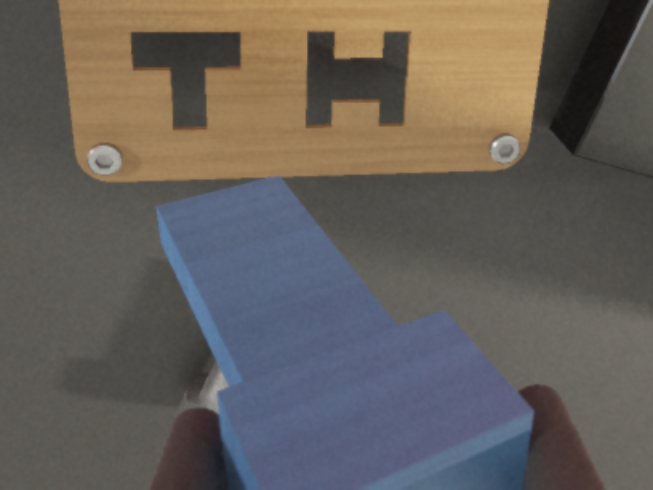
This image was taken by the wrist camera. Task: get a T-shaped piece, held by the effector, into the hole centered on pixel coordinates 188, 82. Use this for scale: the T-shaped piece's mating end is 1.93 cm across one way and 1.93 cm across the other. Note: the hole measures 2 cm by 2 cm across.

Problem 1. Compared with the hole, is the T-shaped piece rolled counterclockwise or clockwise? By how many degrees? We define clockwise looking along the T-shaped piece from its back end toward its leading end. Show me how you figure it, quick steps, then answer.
Across its leading end, its midline runs from [163, 259] to [281, 226]
Matched to the hole, that would run from [163, 256] to [281, 229]
So it's rolled about 3° counterclockwise
=> 3° counterclockwise
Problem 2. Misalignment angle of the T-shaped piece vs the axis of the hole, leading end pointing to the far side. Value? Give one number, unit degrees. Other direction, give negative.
-1
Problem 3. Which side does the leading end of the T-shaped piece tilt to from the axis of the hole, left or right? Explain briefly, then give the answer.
Leading end at [224, 242]
30 mm back along its center line: [298, 368]
If it were straight, that would be at [222, 374]
The difference has a component of 77.1 px right
At about 8.03 px/mm, that's 77.1 / 8.03 = 9.6 mm
Its back end leans asin(9.6 / 30) = 19° that way, so its leading end points left
=> left
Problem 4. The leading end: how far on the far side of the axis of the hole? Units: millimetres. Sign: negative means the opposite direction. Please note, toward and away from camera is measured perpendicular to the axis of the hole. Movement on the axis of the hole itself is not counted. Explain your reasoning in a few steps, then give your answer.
Leading end at [224, 242], hole at [188, 82]
Gap along the axis ≈ 35.9 mm
Pushed straight in, it lands at [226, 143]
Its miss has a component of 58.8 px to the far side
Scale that way ≈ 4.73 px/mm
Offset = 58.8 / 4.73 = 12.4 mm
=> 12.4
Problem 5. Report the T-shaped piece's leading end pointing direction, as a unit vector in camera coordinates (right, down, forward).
[-0.46, -0.41, 0.79]
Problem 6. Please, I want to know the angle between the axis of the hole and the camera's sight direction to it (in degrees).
21
